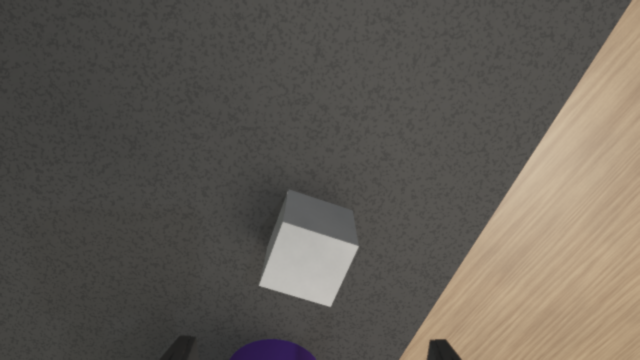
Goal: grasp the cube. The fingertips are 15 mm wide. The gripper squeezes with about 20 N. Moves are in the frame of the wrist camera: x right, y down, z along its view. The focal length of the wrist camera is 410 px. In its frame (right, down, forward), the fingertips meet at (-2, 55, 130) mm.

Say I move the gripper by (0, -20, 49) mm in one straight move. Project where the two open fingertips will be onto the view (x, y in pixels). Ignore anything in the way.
(231, 259) and (397, 262)

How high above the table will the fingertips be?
31 mm

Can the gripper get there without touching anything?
Yes
